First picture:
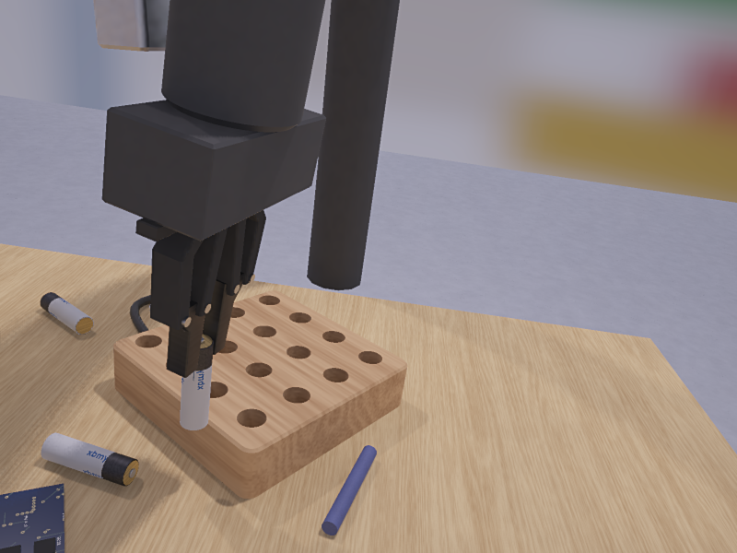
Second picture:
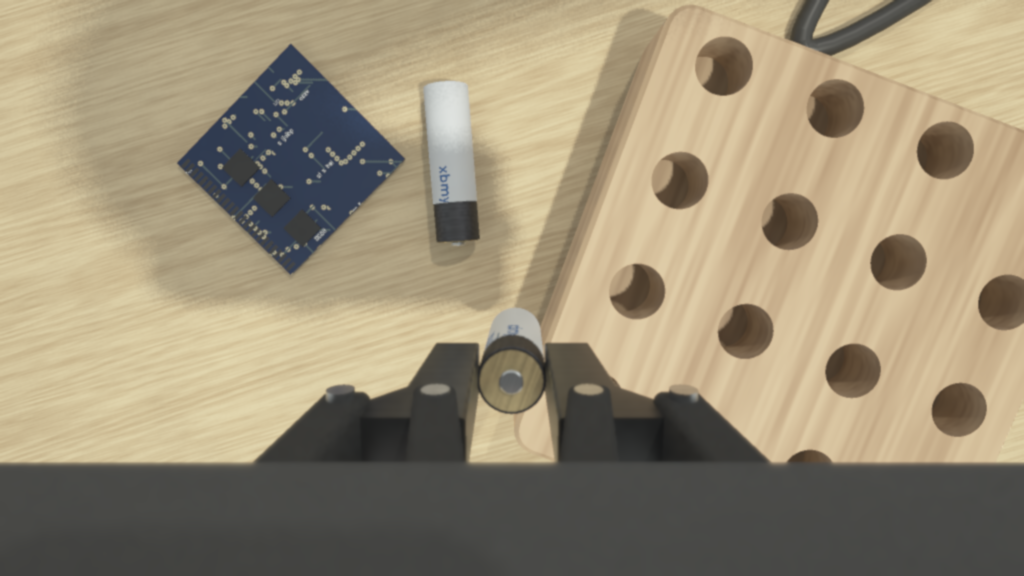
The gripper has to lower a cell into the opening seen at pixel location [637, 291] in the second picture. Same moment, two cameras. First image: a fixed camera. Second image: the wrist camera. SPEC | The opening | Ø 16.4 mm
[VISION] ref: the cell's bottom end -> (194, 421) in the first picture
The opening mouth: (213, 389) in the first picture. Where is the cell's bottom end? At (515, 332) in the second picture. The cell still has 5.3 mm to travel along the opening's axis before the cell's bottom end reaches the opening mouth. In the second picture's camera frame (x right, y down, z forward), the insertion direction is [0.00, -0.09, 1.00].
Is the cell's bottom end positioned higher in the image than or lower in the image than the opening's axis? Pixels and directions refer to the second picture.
lower
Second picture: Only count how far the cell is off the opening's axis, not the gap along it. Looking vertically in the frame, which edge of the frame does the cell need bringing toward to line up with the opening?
The top edge
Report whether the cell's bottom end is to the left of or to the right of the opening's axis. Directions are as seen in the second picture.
left
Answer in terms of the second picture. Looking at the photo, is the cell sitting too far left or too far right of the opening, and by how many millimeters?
Too far left, 35.4 mm
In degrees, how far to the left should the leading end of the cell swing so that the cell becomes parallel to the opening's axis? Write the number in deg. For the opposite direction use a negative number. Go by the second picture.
1
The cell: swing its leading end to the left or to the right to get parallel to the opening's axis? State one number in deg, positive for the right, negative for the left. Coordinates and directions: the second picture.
-1
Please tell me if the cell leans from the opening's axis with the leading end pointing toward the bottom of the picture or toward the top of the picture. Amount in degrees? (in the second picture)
up, 3 degrees
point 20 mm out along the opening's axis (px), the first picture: (214, 360)
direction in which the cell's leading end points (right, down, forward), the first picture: [-0.17, 0.89, 0.43]
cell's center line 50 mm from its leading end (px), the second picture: (511, 381)
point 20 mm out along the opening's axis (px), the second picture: (652, 298)
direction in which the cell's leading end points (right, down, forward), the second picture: [0.02, -0.13, 0.99]
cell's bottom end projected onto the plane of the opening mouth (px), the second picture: (515, 329)
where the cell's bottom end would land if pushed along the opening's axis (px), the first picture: (193, 429)
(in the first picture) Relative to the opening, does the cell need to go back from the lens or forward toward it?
Back from the lens, 35.7 mm.
